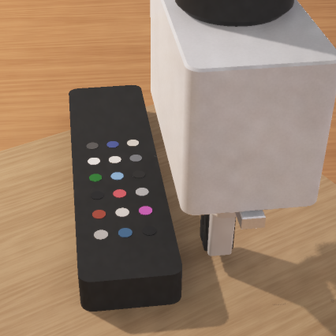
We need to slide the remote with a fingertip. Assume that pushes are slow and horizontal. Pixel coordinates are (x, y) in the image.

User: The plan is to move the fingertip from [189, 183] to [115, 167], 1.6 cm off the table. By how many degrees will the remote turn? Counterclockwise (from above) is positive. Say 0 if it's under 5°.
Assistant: 0
